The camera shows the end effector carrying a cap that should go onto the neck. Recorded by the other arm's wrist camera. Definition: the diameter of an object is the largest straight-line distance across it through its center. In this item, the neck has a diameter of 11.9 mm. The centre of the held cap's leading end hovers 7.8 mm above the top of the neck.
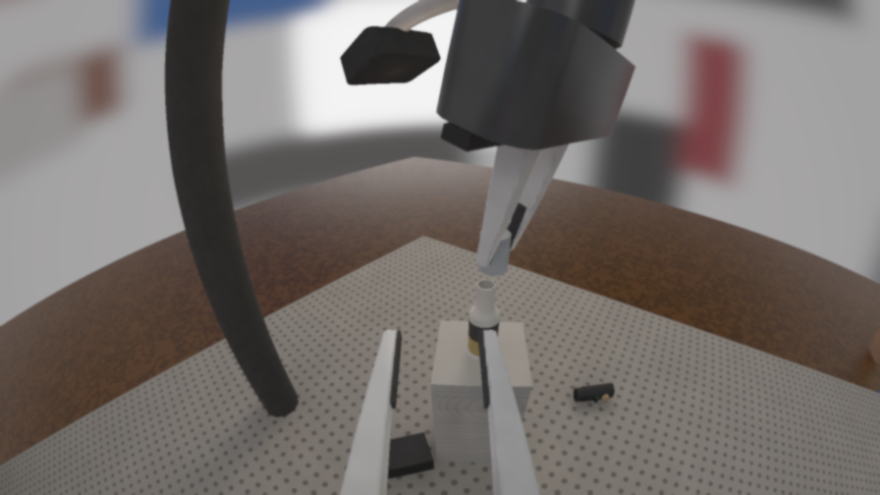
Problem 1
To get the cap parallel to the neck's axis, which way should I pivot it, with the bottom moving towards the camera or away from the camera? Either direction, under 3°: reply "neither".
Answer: neither
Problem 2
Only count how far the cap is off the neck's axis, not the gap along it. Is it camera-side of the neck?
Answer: No.
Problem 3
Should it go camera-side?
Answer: Yes.
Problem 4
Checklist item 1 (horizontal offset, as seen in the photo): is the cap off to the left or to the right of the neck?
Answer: Right
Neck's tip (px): (486, 284)
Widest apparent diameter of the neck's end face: 20 px
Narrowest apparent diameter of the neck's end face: 11 px
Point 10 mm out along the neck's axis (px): (487, 269)
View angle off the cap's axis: 58.9°
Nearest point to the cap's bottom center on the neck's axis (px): (486, 273)
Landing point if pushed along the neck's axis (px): (492, 279)
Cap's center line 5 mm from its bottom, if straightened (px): (493, 260)
